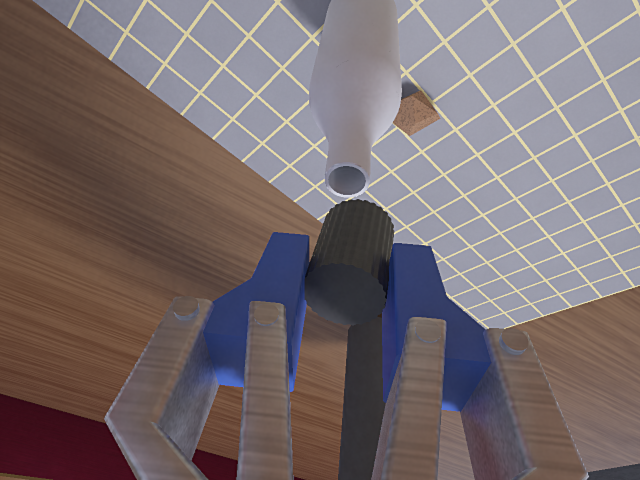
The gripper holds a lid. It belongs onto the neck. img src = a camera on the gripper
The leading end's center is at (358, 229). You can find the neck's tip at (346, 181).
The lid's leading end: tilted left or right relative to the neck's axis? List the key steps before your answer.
Leading end at (358, 229)
20 mm back along its center line: (347, 278)
If it were straight, that would be at (355, 289)
The difference has a component of 8.9 px left
At about 4.26 px/mm, that's 8.9 / 4.26 = 2.1 mm
Its back end leans asin(2.1 / 20) = 6° that way, so its leading end points right
So: Right

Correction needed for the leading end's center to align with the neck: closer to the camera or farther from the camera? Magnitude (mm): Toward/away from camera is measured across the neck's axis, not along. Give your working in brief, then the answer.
Leading end at (358, 229), neck at (346, 181)
Gap along the axis ≈ 20.6 mm
Pushed straight on, it lands at (361, 180)
Its miss has a component of 1.8 px closer to the camera
Scale that way ≈ 2.55 px/mm
Offset = 1.8 / 2.55 = 0.7 mm
So: Farther, 0.7 mm

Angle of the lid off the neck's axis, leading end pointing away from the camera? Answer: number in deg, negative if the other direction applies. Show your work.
If it were straight, the lid would be seen about 46° from end-on
It's seen about 37° from end-on
Its back end leans 46 - 37 = 9° closer to the camera, so its leading end points farther from the camera
So: 9
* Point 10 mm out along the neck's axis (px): (344, 203)
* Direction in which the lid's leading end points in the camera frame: [0.21, -0.59, 0.78]
